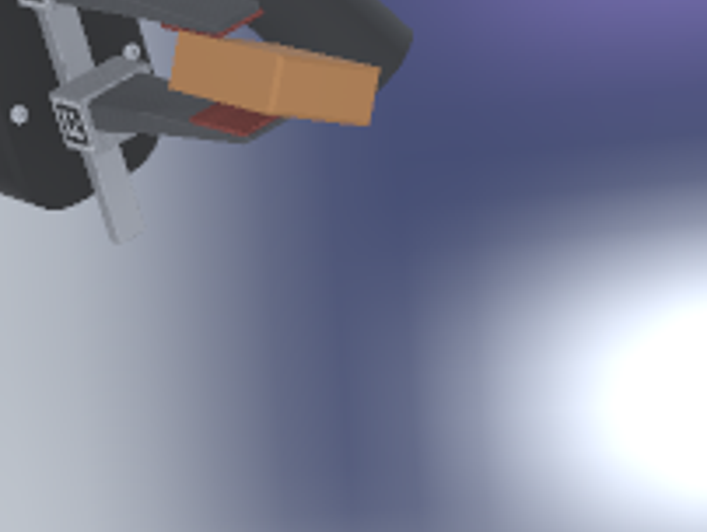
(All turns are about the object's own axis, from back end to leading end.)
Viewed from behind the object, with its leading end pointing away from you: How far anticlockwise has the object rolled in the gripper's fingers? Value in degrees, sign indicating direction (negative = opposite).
31
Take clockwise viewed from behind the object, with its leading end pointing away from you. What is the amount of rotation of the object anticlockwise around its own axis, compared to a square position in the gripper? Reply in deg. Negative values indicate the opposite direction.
31
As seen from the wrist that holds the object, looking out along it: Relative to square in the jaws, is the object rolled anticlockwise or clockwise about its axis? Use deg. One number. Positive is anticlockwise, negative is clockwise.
31
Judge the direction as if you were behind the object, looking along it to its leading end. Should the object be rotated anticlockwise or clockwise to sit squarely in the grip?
Clockwise
